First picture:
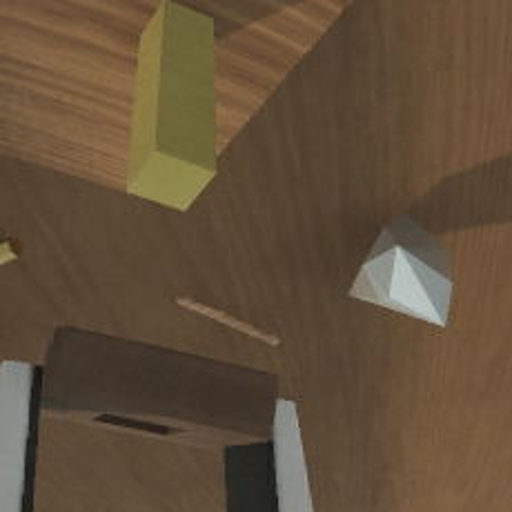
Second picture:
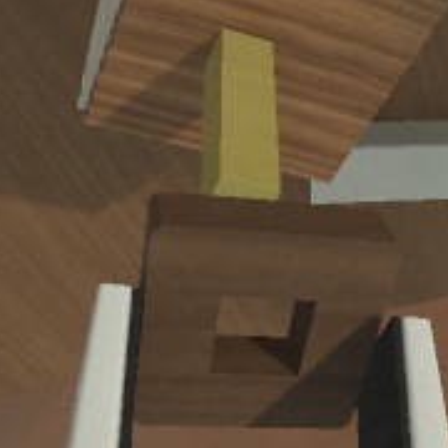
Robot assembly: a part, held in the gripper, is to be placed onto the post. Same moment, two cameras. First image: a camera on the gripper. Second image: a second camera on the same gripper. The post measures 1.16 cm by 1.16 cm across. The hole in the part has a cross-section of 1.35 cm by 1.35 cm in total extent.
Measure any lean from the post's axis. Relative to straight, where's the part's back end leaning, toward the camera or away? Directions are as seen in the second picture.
It's leaning toward the camera.

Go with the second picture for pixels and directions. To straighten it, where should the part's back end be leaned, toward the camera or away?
It should be leaned away from the camera.

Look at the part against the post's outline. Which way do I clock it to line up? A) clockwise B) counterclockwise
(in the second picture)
A

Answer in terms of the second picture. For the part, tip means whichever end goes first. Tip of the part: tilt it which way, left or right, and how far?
7.2° to the right

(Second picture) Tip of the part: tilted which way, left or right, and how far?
7.2° to the left

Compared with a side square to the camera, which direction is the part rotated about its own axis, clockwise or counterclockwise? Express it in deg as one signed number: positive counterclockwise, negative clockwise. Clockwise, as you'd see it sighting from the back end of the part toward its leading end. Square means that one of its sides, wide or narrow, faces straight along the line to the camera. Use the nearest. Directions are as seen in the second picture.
-21.1

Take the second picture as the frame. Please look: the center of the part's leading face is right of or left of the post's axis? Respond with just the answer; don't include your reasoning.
right

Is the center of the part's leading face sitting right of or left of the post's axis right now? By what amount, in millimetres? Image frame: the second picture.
right, 2 mm

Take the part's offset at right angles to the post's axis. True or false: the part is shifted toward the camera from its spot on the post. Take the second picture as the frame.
True

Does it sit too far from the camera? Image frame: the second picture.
No.
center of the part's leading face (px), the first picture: (148, 367)
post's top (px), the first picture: (170, 182)
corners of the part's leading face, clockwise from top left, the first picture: (57, 323), (284, 376), (214, 399), (38, 361)
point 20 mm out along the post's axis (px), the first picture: (167, 272)
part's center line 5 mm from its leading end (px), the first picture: (143, 396)
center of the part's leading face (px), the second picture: (251, 299)
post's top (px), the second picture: (239, 206)
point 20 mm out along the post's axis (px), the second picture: (240, 291)
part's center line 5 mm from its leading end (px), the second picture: (256, 318)
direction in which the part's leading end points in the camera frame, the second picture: [-0.19, -0.67, 0.72]
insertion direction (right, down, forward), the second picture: [-0.05, -0.88, 0.48]
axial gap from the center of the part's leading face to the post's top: 31 mm
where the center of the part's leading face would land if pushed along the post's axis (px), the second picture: (248, 159)
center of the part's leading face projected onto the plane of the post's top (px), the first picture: (155, 224)
